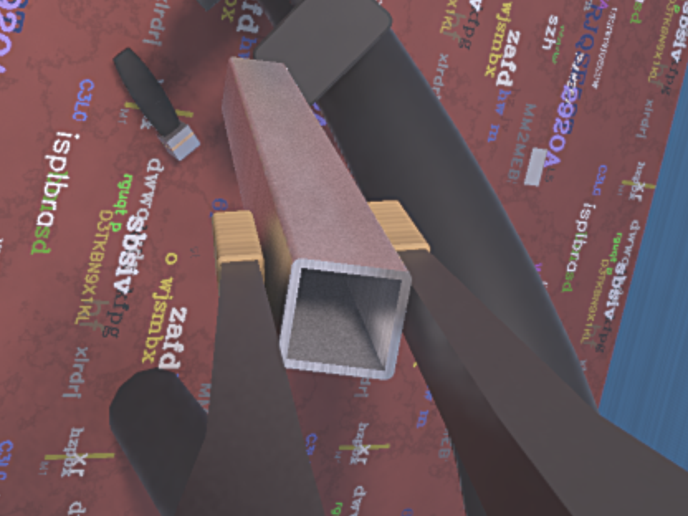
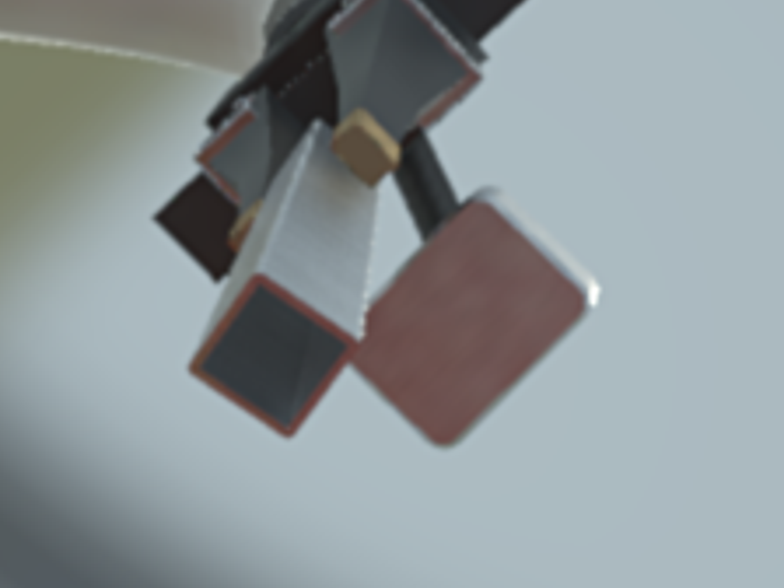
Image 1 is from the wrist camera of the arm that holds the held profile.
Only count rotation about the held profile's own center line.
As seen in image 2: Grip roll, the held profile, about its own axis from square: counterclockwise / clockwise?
Counterclockwise

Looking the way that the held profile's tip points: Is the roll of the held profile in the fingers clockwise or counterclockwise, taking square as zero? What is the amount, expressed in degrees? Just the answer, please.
Clockwise, 12°

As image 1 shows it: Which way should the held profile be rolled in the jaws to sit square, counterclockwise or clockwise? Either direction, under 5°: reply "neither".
Counterclockwise

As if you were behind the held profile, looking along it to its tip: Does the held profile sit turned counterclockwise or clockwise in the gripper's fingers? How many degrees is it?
Clockwise, 12°
